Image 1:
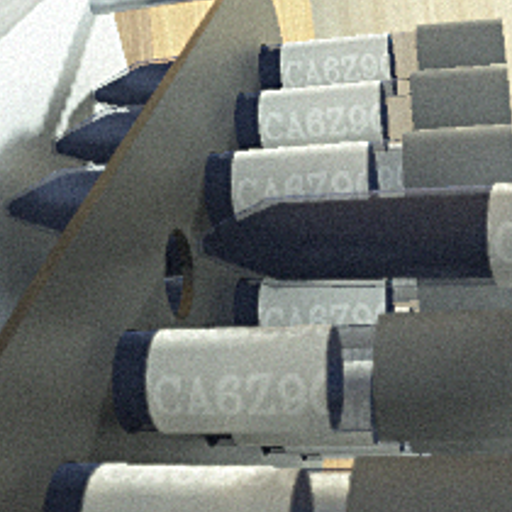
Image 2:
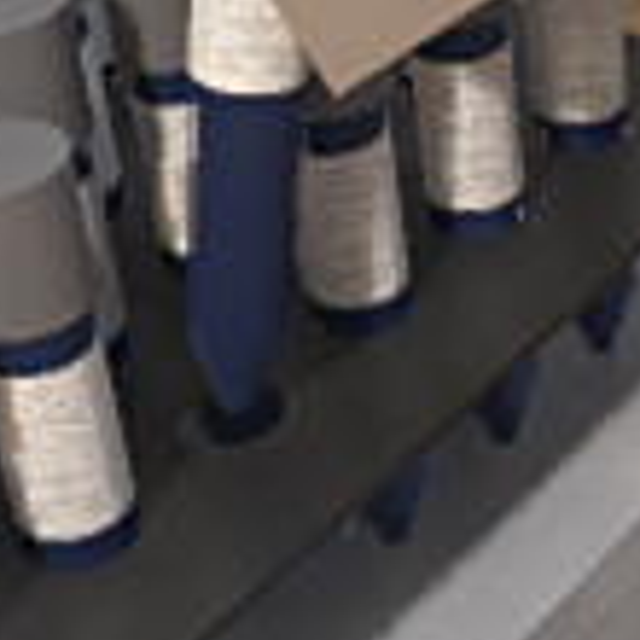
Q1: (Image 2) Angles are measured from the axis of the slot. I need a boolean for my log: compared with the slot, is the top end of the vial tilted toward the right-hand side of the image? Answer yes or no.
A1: yes
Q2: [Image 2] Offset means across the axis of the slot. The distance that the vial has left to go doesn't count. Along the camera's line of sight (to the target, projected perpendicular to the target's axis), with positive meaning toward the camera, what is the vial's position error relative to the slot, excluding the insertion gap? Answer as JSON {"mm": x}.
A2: {"mm": 3.3}
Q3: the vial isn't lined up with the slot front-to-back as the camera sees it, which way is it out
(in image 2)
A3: forward, toward the camera
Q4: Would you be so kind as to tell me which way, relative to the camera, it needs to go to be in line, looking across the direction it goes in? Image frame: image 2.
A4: Away from the camera
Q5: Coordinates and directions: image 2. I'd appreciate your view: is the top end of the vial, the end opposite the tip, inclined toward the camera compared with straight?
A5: No
